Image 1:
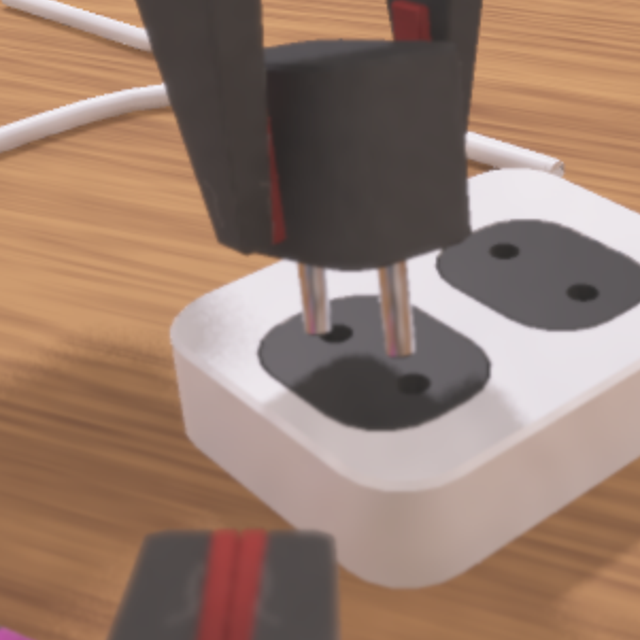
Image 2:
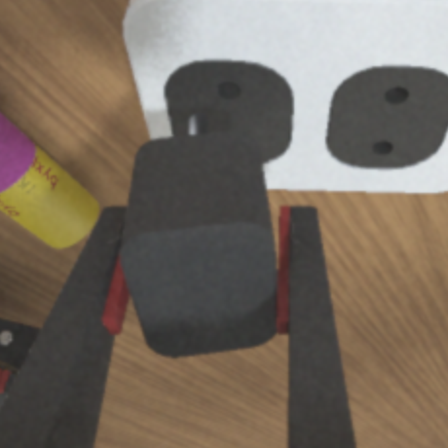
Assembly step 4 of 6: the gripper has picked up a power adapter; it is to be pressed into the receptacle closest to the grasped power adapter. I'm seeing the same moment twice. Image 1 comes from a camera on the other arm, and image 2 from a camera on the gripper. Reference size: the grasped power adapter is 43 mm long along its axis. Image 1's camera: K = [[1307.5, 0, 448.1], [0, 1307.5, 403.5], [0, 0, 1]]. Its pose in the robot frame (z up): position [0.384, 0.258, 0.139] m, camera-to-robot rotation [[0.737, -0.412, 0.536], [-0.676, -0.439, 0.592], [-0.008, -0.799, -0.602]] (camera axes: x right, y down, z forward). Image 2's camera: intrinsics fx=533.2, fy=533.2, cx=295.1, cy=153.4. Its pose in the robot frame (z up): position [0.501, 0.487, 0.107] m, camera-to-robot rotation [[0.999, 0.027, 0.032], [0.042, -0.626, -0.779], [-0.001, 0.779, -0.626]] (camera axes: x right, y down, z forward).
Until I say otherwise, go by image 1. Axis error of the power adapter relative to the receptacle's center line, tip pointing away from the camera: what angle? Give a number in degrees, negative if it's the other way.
-16

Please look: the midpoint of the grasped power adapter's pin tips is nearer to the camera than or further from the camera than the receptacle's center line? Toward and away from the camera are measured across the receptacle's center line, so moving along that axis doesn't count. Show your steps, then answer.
Image 1: tip at (358,343), receptacle at (373,358)
Image 2: tip at (204,153), receptacle at (230,118)
Let g be the gap along the axis, d the offset away from image 1's camera, and s the offset to the right in image 1
s ≈ -2.2 mm
In image 1 it looks 2.4 mm out along the axis: 0.82 g + 0.57 d = 2.4
In image 2 it looks 8.7 mm out along the axis: 0.74 g - 0.58 d + 0.34 s = 8.7
Solving: g = 7.6 mm, d = -6.7 mm
Answer: nearer

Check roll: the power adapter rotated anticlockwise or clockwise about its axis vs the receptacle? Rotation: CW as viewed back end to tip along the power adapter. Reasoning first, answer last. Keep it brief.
Across its tip, its midline runs from (347,346) to (368,339)
Matched to the receptacle, that would run from (347,346) to (369,339)
So it's rolled about 2° anticlockwise
Answer: anticlockwise
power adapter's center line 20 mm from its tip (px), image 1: (344,212)
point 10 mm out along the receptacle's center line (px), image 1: (370,304)
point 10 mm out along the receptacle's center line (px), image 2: (227,151)
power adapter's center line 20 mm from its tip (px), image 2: (205,210)
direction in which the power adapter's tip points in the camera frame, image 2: [-0.14, -0.60, 0.79]
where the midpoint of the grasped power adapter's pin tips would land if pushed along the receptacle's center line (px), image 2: (208,129)
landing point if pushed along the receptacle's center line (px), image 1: (360,383)

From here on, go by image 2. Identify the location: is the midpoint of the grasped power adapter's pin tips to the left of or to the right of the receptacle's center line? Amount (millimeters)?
5.2 mm left

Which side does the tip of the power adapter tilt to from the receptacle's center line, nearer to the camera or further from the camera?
further

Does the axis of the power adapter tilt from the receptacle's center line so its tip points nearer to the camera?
no
